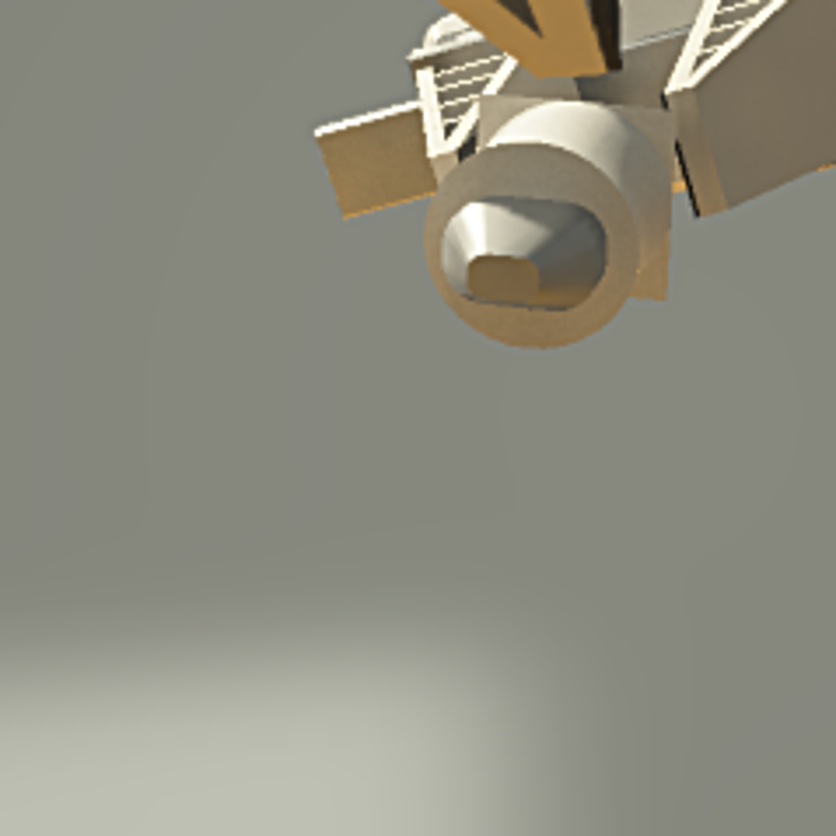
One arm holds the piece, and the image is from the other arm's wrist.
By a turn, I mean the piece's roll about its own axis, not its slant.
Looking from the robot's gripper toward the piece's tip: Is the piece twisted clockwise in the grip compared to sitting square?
No
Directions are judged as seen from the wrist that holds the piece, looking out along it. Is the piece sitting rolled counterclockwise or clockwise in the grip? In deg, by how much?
20° counterclockwise
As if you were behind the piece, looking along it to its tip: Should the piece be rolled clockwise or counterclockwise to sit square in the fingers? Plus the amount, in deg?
20° clockwise
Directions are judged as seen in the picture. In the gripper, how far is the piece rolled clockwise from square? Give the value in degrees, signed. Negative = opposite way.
20
